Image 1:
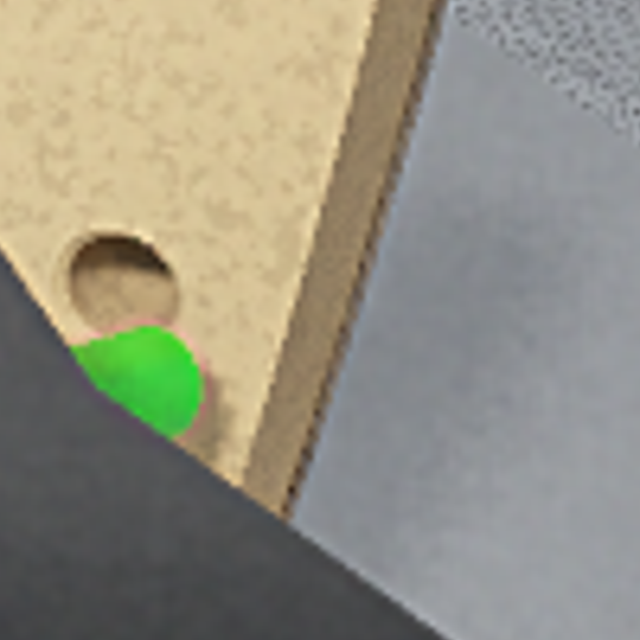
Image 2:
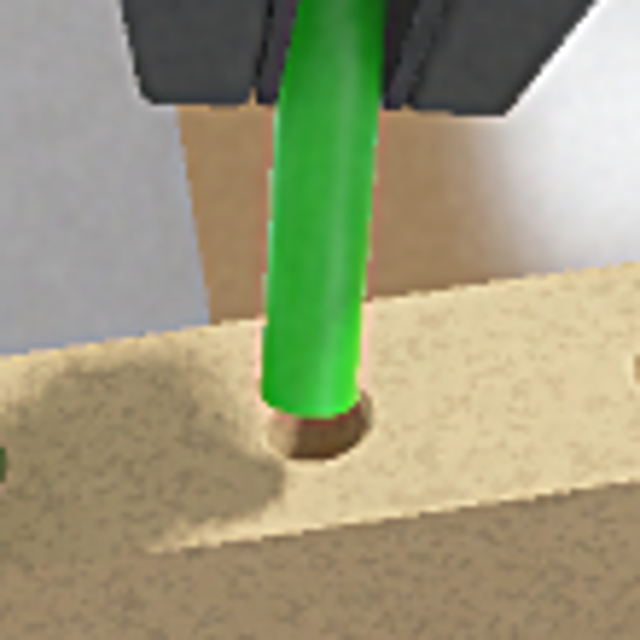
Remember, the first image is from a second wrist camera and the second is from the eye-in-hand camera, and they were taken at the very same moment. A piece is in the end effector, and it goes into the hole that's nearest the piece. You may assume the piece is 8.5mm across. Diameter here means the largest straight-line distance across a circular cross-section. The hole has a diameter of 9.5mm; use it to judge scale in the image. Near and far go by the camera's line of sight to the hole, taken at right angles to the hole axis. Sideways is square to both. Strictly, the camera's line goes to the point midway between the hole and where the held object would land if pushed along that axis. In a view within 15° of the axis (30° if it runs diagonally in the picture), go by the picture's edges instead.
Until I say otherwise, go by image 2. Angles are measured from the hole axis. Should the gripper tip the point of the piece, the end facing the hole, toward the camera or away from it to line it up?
Away from it
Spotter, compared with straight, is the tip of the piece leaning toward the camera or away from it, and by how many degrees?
Toward the camera, 17°
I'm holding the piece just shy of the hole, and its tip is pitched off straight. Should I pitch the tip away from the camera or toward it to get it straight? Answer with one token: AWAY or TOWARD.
AWAY
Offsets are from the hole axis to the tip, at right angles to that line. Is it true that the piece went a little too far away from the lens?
No
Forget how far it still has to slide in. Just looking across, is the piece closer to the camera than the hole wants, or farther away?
closer
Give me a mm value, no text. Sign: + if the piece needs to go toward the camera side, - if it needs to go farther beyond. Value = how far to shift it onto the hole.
-7
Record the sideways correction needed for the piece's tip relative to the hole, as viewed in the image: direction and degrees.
Right, 13°
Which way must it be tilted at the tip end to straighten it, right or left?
right
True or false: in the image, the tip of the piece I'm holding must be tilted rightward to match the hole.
True
